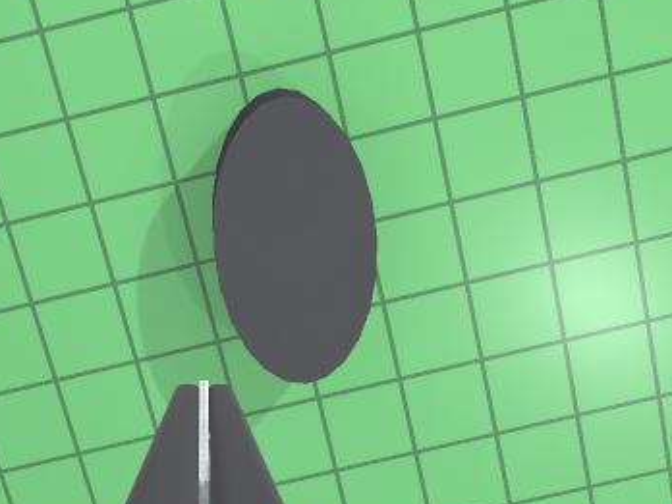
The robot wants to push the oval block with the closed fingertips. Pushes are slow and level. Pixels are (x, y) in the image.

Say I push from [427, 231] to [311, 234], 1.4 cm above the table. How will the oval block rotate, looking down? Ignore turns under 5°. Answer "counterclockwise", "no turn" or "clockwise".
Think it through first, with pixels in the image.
In the image, it goes mostly left.
The center of mass is at [291, 235].
The push's line passes through the center of mass.
Pushing left, through the center of mass, slides it with almost no turn.
Answer: no turn
